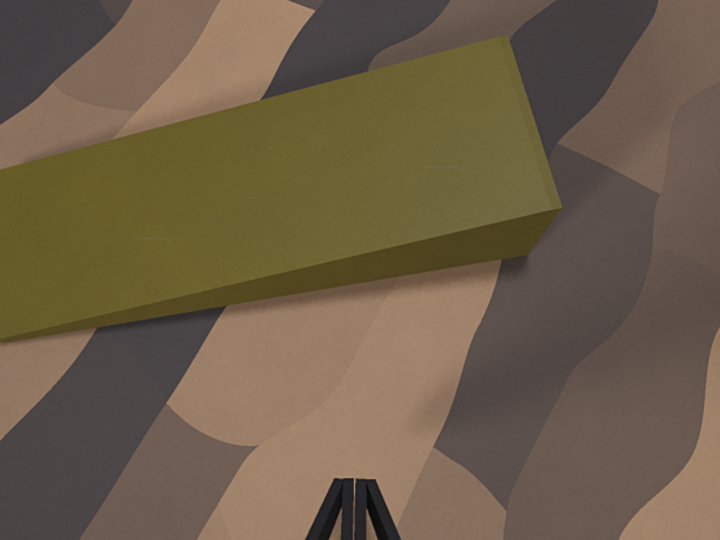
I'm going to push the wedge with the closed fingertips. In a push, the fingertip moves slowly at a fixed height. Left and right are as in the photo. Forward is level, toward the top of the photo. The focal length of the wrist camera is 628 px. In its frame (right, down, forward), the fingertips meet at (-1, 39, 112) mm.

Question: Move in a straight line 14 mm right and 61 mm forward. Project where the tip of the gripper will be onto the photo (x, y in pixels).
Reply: (422, 183)

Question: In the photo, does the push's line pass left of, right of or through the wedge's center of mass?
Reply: Right of it

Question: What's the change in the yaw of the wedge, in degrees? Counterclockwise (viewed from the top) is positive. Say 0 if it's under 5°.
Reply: 17
